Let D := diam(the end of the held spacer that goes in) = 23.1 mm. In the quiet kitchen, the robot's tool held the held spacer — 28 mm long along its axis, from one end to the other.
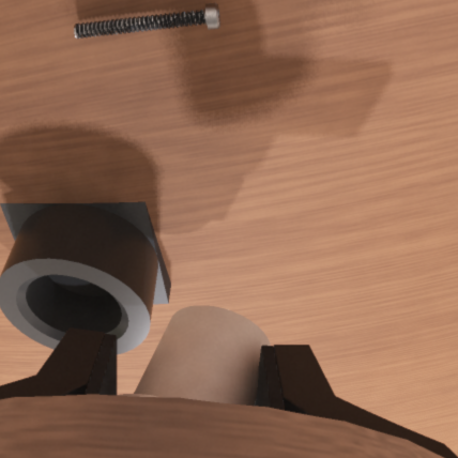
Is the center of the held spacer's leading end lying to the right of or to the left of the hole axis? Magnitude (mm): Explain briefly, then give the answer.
Leading end at x=219, y=339, hole at x=71, y=313
Gap along the axis ≈ 12.0 mm
Pushed straight in, it lands at x=220, y=299
Its miss has a component of 145.4 px right
Scale that way ≈ 4.16 px/mm
Offset = 145.4 / 4.16 = 35.0 mm
=> right, 35.0 mm
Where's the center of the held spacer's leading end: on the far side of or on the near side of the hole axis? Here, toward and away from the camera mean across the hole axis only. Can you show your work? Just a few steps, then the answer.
Leading end at x=219, y=339, hole at x=71, y=313
Gap along the axis ≈ 12.0 mm
Pushed straight in, it lands at x=220, y=299
Its miss has a component of 38.1 px to the near side
Scale that way ≈ 2.47 px/mm
Offset = 38.1 / 2.47 = 15.4 mm
=> near side
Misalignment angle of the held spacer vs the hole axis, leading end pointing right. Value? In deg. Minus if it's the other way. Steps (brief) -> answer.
Leading end at x=219, y=339
10 mm back along its center line: x=205, y=375
If it were straight, that would be at x=218, y=377
The difference has a component of 13.1 px left
At about 4.82 px/mm, that's 13.1 / 4.82 = 2.7 mm
Its back end leans asin(2.7 / 10) = 16° that way, so its leading end points right
=> 16
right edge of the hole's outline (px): x=120, y=322
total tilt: 16 deg
